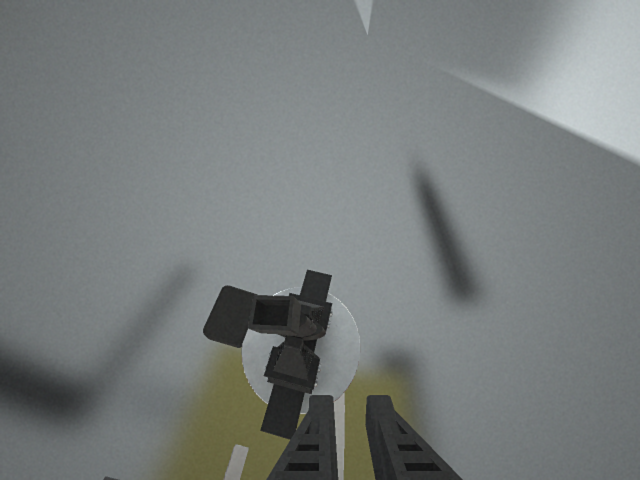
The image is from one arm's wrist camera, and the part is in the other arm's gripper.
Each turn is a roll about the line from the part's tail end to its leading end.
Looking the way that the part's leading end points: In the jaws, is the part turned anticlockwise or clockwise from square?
Clockwise

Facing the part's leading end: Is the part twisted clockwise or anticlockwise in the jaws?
Anticlockwise

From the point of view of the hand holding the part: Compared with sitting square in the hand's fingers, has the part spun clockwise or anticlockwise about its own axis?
Clockwise
